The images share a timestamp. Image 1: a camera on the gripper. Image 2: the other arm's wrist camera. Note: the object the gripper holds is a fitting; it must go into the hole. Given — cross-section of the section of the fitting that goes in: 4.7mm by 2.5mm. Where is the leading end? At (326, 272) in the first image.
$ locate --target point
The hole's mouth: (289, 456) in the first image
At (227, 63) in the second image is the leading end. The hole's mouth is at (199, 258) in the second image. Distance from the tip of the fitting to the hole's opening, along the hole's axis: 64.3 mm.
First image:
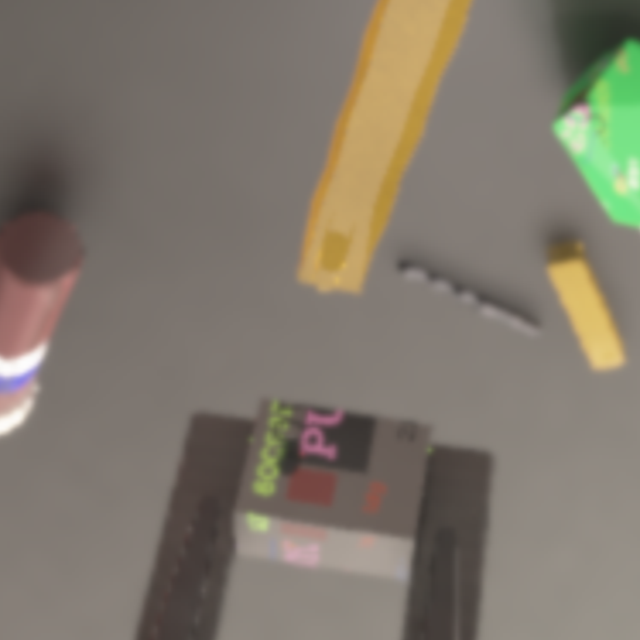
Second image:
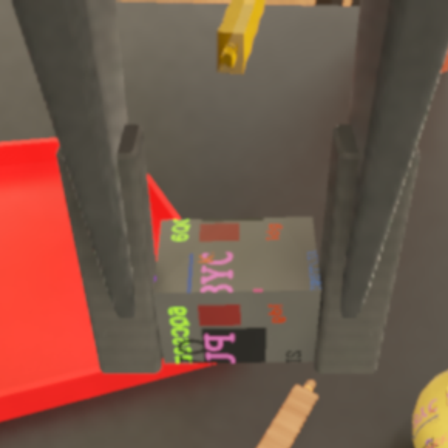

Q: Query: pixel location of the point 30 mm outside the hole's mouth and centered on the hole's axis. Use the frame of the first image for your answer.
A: (291, 366)
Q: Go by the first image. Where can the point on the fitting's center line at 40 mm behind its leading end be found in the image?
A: (406, 44)
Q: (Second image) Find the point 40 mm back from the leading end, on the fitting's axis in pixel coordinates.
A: (248, 3)
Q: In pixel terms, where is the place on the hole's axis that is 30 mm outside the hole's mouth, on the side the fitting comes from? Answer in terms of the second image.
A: (205, 161)
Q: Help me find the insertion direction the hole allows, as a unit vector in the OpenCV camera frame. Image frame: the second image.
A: [0.00, 0.76, -0.65]
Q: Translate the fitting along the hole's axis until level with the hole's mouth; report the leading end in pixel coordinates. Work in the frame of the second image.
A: (223, 240)
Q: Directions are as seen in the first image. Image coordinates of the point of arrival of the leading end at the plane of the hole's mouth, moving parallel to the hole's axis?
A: (314, 489)
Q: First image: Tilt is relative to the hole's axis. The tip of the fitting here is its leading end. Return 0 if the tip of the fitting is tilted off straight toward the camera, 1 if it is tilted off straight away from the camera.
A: 0
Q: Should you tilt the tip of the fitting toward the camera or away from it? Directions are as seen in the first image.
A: away
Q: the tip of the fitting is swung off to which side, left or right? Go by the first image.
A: left
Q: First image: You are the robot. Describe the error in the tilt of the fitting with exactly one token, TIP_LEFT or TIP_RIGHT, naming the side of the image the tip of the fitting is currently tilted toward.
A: TIP_LEFT
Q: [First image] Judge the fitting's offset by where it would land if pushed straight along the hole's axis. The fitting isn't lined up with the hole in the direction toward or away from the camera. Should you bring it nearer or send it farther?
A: Farther
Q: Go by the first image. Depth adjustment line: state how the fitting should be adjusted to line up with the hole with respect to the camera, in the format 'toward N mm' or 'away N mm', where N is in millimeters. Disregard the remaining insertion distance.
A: away 4.6 mm
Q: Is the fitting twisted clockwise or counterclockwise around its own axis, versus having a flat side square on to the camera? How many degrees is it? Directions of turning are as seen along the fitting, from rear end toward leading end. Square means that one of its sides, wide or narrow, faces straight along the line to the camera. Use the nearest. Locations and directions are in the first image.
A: Counterclockwise, 8°
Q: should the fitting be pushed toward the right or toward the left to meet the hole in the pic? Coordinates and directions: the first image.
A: toward the left
